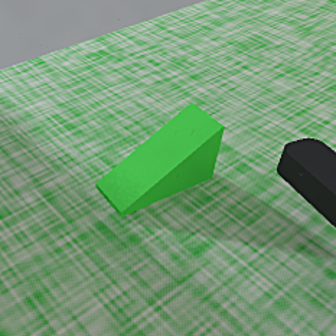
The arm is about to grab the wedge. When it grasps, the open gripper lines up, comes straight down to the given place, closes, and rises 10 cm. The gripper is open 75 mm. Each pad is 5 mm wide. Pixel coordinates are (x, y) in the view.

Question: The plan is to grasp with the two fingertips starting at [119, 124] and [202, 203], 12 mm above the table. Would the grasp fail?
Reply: No.
